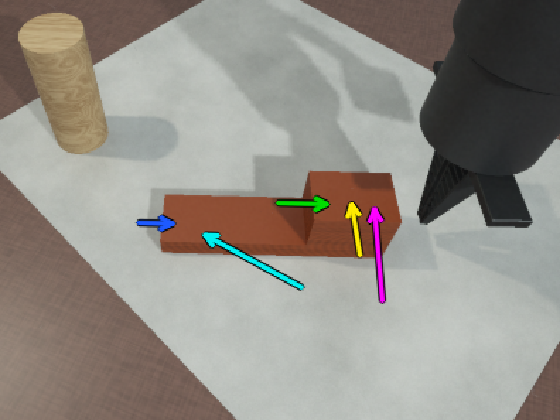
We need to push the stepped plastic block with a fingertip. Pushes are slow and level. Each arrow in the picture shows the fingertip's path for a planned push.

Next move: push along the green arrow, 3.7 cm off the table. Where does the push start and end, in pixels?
From [278, 203] to [326, 204]

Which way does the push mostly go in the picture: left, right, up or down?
right

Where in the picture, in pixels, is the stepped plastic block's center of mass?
[302, 219]

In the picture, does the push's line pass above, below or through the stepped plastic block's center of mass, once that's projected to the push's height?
Through it

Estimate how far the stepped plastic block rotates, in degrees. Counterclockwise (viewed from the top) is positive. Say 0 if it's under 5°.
0
